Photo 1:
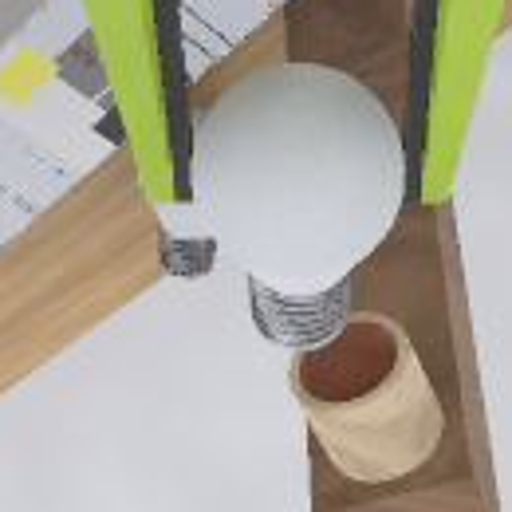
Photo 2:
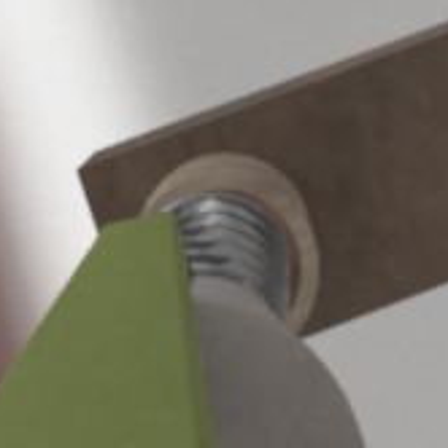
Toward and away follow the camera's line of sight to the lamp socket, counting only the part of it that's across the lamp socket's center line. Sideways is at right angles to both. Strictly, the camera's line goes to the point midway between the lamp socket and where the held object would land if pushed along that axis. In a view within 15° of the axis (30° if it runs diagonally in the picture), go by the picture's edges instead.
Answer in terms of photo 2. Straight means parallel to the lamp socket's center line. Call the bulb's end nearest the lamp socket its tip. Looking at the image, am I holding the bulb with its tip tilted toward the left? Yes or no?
No

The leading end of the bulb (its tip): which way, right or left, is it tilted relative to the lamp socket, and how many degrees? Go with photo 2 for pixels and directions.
Right, 3°

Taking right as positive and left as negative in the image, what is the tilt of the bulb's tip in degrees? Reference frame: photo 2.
3°

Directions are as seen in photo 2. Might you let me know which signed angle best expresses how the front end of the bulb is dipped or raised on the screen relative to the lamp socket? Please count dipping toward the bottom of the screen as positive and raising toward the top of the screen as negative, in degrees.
-22°

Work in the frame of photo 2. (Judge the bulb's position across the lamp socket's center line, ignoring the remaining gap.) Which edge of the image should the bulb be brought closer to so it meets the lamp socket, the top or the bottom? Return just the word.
bottom

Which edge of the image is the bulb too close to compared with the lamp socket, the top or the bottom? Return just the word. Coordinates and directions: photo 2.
top

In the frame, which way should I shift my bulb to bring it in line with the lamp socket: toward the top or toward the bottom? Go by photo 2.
bottom
